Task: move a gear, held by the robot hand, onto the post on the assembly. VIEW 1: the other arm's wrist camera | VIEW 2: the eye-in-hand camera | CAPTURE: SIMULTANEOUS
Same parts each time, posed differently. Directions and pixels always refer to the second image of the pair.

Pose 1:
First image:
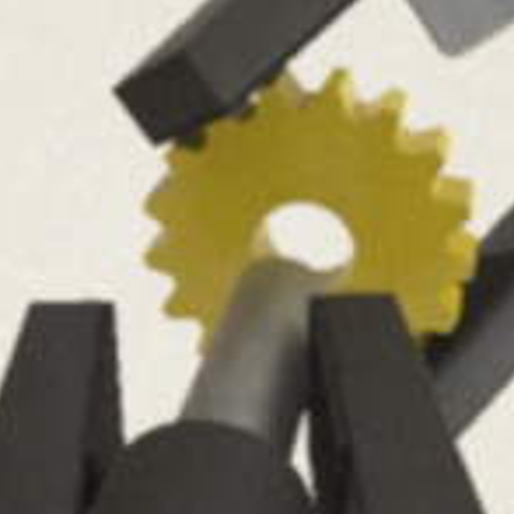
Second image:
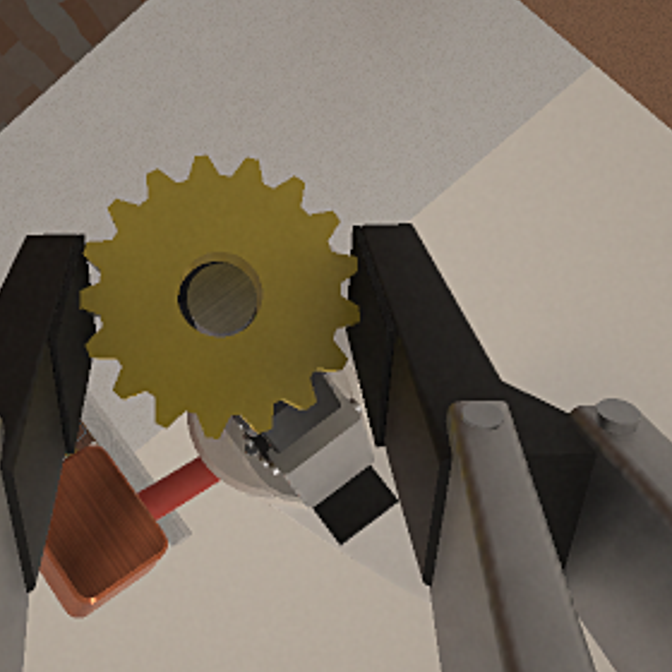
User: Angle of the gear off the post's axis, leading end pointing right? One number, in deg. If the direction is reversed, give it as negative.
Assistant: -2
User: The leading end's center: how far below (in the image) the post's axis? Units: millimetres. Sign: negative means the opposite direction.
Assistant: +1.9
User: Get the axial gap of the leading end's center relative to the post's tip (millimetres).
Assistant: 12.5

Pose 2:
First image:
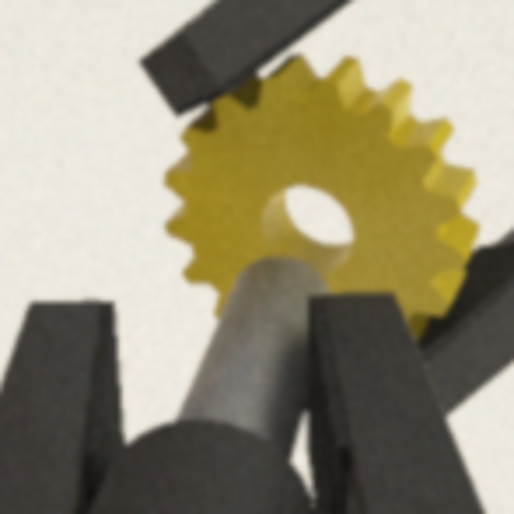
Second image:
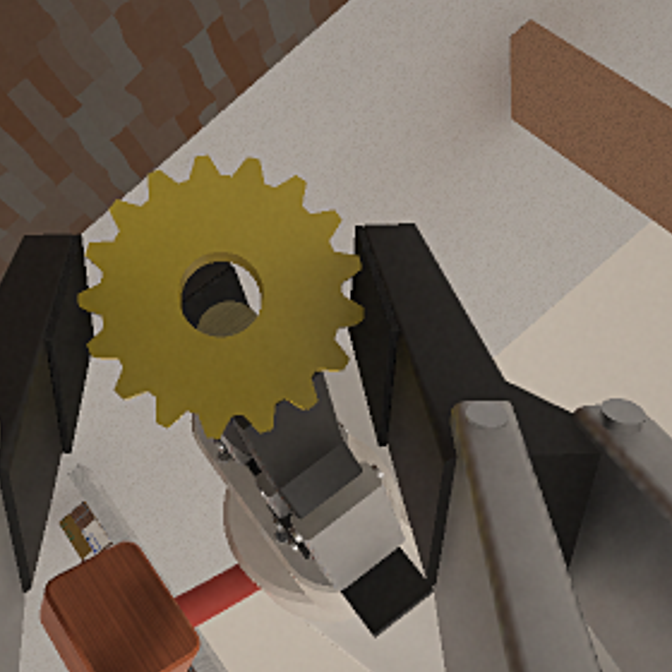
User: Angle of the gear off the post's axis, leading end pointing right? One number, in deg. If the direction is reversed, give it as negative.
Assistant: -1
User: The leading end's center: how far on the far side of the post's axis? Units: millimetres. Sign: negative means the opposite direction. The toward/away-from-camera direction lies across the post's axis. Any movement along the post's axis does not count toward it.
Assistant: -0.1
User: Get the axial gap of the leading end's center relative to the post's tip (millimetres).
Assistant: 23.1

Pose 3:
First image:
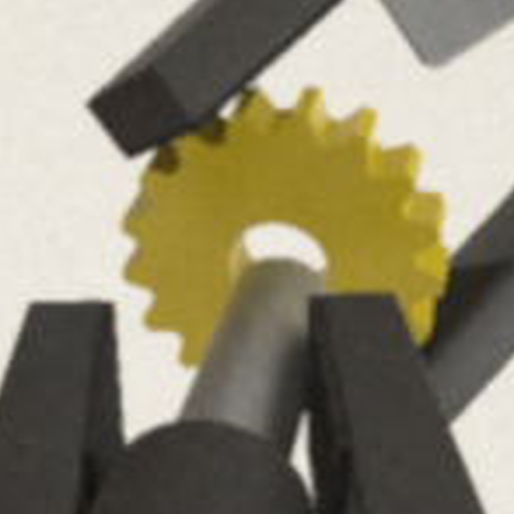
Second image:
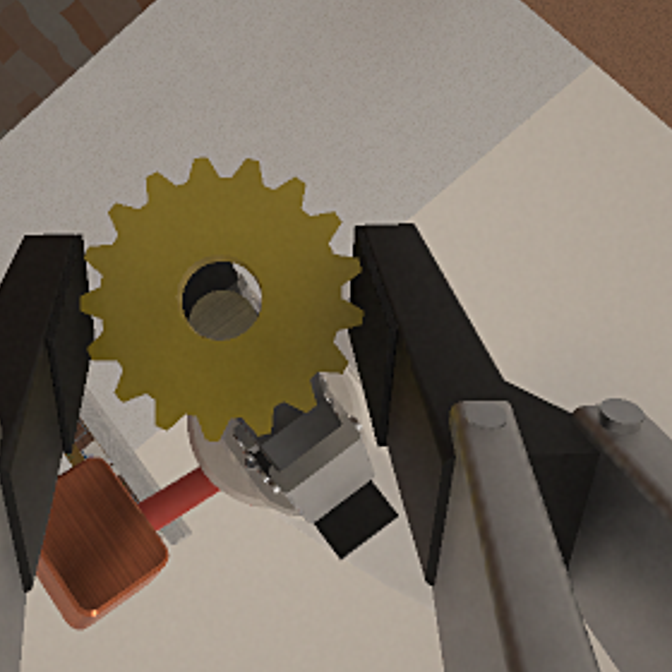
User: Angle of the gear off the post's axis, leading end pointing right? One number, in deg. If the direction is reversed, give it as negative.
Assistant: +2
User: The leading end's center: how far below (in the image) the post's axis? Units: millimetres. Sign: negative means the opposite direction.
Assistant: -3.2
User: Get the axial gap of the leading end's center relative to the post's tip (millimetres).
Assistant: 13.7

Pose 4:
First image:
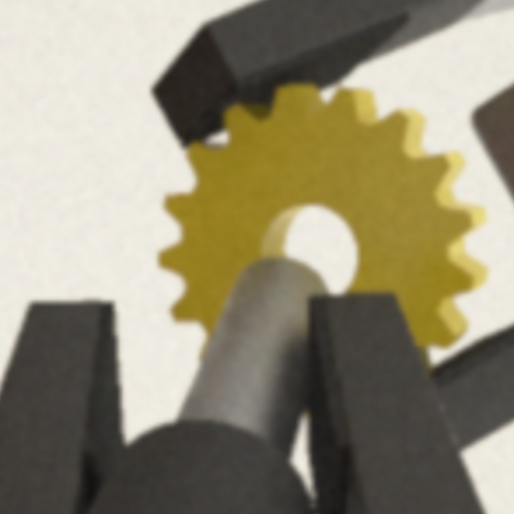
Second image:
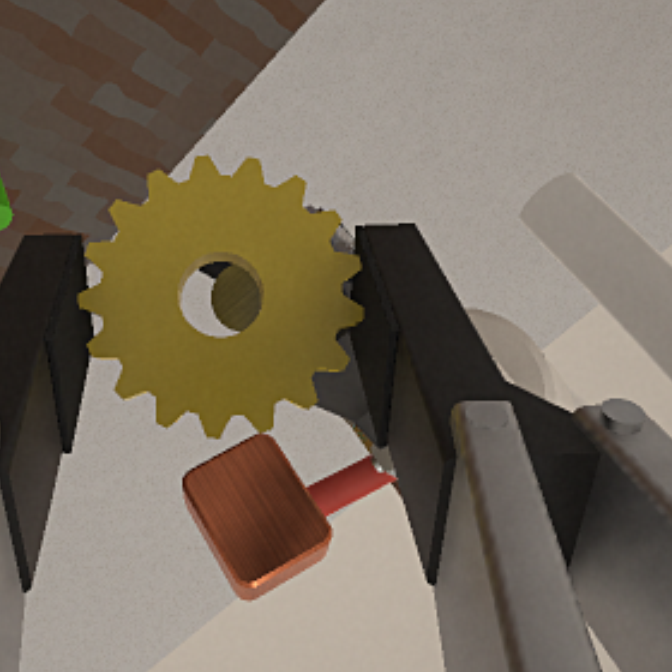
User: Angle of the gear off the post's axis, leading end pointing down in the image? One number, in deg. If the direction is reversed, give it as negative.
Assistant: +6
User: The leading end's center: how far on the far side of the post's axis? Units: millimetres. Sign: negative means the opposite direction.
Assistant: -0.8
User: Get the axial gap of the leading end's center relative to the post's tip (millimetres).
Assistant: 13.5

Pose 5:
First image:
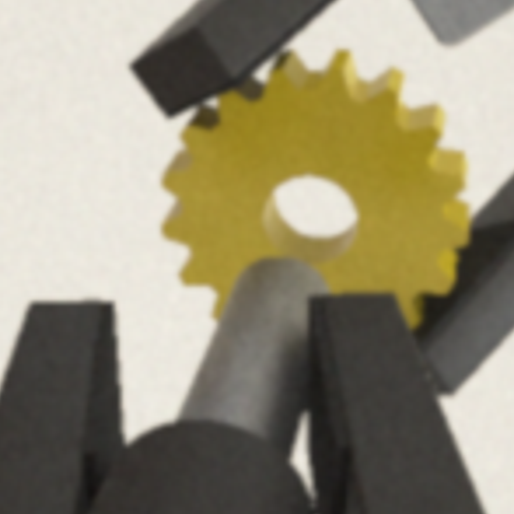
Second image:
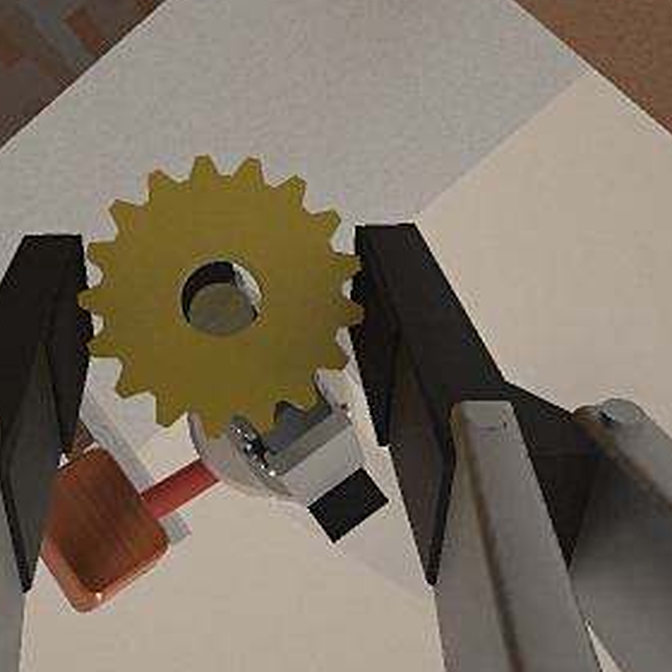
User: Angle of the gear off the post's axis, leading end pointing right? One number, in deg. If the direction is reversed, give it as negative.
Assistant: 0
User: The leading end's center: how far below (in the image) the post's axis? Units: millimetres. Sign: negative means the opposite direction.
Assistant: 0.0
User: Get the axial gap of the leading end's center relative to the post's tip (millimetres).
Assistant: 27.4

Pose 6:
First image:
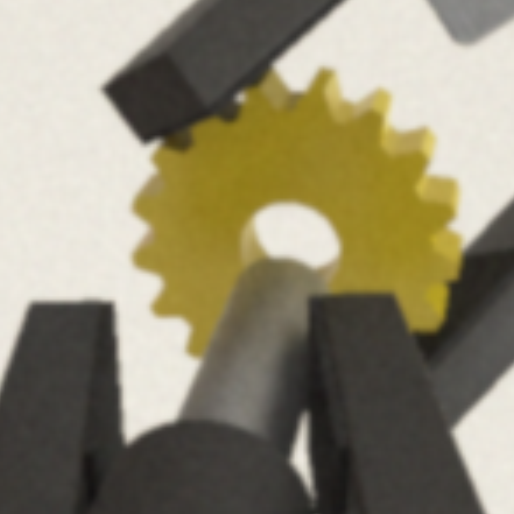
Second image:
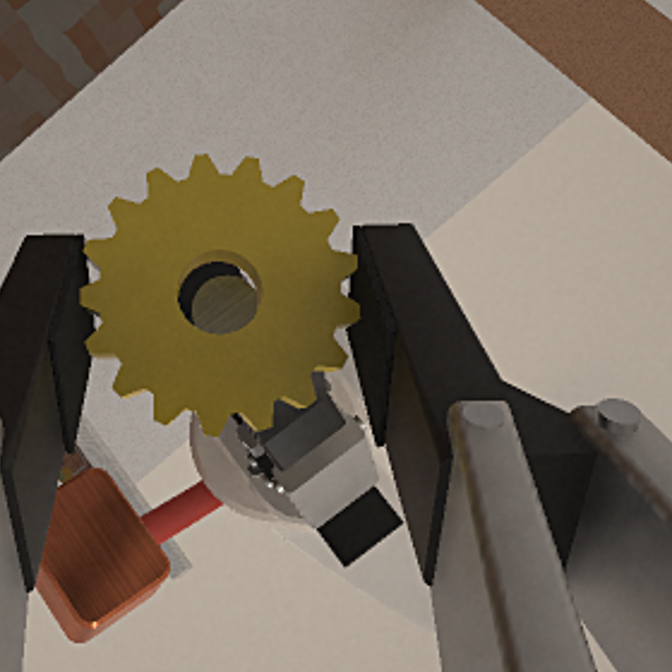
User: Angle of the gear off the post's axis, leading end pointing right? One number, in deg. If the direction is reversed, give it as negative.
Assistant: -2
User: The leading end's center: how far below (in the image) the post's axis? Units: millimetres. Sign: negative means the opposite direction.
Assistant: +0.1
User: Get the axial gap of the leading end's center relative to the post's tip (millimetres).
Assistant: 13.1
